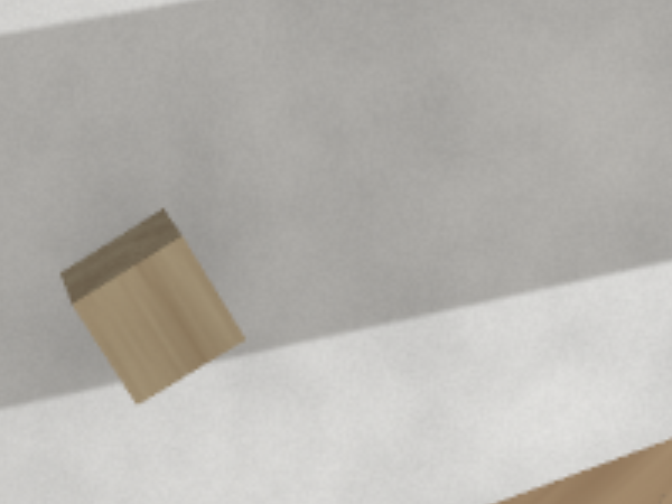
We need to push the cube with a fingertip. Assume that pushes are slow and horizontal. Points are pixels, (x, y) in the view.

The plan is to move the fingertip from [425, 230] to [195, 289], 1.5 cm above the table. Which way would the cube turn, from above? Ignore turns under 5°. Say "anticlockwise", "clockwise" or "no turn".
no turn
